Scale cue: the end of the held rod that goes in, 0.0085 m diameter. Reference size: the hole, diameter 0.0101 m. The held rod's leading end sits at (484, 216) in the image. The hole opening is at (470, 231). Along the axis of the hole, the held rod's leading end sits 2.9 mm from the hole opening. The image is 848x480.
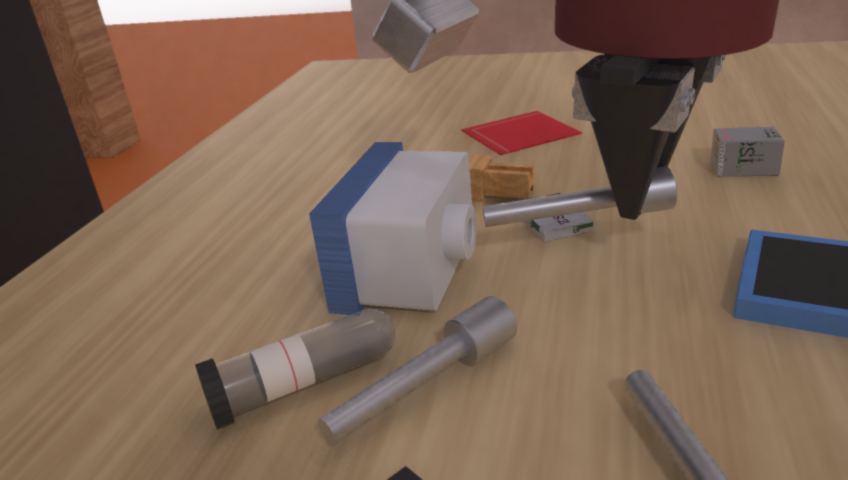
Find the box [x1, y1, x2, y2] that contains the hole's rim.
[467, 218, 473, 244]

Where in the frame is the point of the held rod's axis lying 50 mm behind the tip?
(608, 197)

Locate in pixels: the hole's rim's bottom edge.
(469, 244)

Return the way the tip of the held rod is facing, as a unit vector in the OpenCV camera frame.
[-0.99, 0.16, 0.04]

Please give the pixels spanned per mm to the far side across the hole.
0.6

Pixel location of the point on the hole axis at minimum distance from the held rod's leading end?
(477, 232)

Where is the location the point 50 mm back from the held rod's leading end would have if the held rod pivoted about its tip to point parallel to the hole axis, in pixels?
(612, 222)

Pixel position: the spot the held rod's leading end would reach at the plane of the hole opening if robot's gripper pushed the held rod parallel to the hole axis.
(477, 216)

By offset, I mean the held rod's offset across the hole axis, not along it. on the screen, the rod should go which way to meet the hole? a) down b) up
a

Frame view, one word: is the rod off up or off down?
up

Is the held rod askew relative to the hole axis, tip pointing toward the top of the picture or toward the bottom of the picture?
down

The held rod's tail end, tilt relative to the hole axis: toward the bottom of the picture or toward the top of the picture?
up

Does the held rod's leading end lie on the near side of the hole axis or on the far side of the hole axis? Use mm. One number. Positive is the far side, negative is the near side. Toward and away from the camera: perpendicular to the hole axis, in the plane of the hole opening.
+10

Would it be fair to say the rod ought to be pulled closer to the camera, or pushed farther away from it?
pulled

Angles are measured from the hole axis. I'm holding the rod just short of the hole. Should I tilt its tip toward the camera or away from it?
Away from the camera.

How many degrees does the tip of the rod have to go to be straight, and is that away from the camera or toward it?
15°, away from the camera

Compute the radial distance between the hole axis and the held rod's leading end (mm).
12 mm
